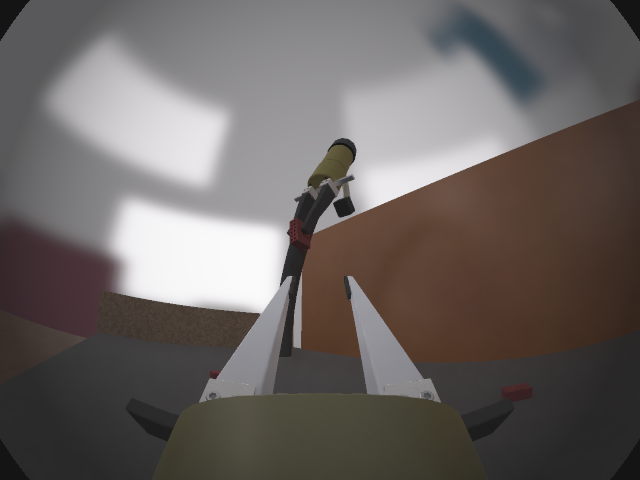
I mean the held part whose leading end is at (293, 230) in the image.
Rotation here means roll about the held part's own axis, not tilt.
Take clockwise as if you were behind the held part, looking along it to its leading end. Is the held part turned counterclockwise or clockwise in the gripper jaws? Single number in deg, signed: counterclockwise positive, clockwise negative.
-13.4
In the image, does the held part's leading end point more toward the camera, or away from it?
Toward
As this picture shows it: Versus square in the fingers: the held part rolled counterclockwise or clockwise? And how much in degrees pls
13.4° counterclockwise
